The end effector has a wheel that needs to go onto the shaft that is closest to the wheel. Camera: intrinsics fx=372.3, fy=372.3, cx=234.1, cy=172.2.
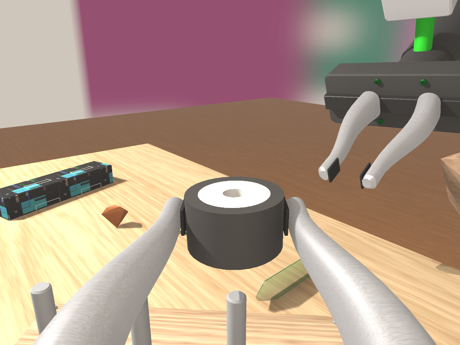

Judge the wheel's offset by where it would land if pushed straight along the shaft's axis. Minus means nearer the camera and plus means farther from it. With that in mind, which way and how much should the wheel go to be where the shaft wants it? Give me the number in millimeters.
-9 mm
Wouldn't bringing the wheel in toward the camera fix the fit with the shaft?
Yes
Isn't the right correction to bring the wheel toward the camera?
Yes
